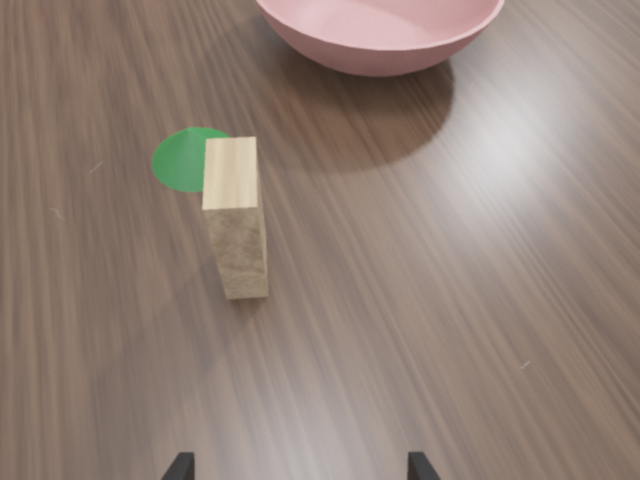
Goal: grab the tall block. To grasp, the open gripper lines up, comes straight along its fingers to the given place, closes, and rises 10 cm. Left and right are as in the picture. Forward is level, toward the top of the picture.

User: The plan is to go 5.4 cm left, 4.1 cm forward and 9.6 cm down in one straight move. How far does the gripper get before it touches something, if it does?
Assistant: About 9.2 cm
